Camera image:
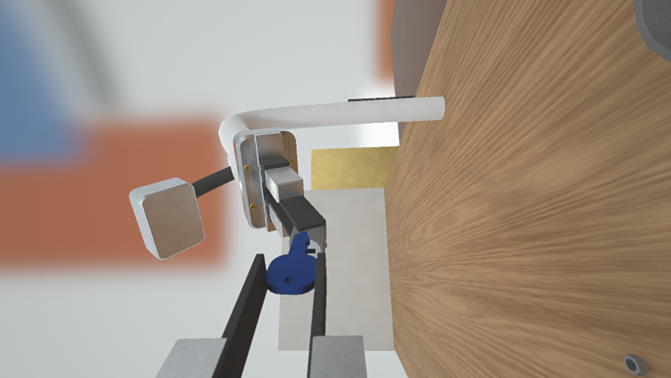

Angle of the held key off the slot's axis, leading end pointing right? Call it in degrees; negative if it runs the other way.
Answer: 2
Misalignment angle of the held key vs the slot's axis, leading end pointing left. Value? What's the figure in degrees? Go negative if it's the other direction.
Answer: -2
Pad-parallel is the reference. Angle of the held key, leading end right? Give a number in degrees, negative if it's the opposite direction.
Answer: 4
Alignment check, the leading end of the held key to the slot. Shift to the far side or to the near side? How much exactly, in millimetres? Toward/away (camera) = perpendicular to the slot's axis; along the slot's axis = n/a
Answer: 10.1 mm to the far side
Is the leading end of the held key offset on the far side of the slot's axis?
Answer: no
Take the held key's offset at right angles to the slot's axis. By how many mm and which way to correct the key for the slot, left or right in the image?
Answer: 3.0 mm right
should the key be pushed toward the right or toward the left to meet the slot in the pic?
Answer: toward the right
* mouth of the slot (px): [306, 251]
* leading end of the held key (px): [304, 234]
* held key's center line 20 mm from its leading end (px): [297, 258]
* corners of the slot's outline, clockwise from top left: [297, 248], [315, 248], [315, 253], [298, 253]
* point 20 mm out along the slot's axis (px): [301, 276]
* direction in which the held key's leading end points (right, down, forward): [0.06, -0.39, 0.92]
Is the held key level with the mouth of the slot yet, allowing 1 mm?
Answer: yes
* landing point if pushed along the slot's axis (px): [304, 233]
